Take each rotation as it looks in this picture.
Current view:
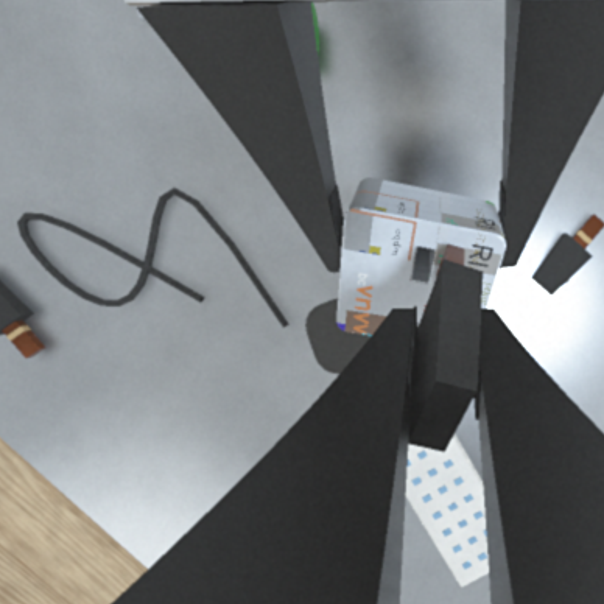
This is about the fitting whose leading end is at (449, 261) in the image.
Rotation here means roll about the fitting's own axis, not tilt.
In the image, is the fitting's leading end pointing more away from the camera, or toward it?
Away
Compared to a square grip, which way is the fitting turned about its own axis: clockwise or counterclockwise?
Clockwise
